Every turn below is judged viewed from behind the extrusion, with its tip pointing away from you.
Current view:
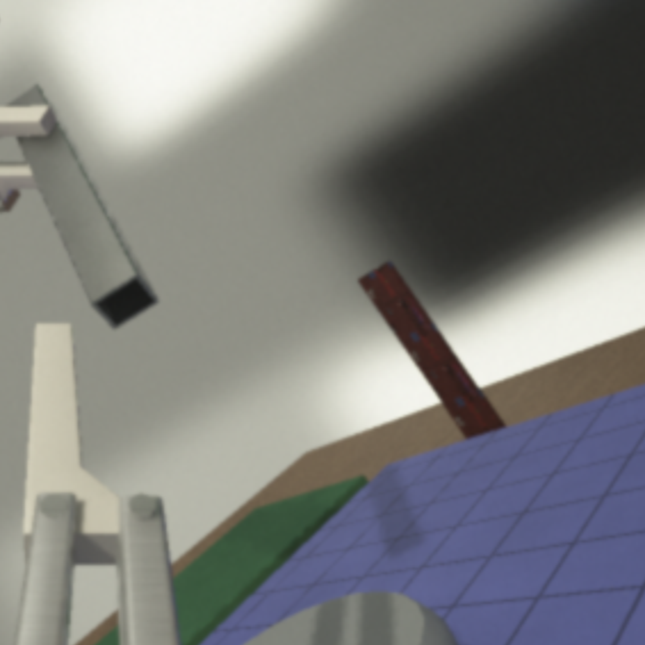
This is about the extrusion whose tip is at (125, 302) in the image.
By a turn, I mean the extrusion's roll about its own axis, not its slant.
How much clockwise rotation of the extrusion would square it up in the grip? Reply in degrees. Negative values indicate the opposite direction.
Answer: -7
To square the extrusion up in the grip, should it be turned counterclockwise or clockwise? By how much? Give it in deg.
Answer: counterclockwise, 7°
